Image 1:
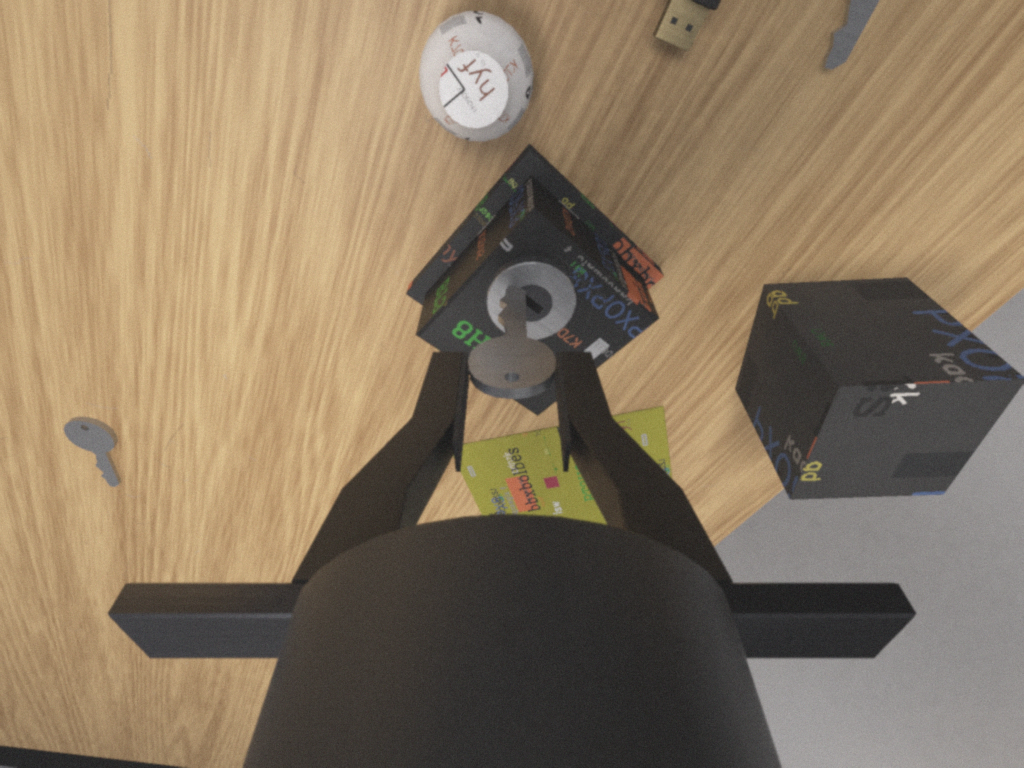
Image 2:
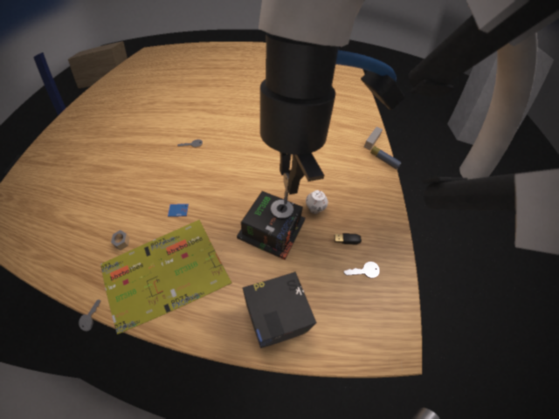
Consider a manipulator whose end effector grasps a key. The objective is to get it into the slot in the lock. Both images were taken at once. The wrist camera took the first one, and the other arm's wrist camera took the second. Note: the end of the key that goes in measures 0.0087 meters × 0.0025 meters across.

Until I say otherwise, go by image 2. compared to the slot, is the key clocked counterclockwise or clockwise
counterclockwise
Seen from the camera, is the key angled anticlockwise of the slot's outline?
Yes
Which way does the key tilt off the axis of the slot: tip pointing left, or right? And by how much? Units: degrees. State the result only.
0 degrees
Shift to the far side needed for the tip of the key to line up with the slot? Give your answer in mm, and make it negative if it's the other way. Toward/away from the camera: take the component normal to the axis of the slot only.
-8
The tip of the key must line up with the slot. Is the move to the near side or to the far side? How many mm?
8 mm to the near side
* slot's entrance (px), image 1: [531, 303]
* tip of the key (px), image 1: [511, 289]
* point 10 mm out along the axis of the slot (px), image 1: [532, 319]
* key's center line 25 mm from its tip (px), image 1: [511, 331]
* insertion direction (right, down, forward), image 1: [0.00, -0.64, 0.77]
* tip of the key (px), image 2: [285, 203]
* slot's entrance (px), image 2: [282, 208]
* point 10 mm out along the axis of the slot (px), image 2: [282, 203]
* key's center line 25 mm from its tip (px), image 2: [286, 191]
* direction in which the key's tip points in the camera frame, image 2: [-0.02, 0.61, 0.79]
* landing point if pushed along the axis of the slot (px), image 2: [284, 203]
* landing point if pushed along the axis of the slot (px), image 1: [511, 287]
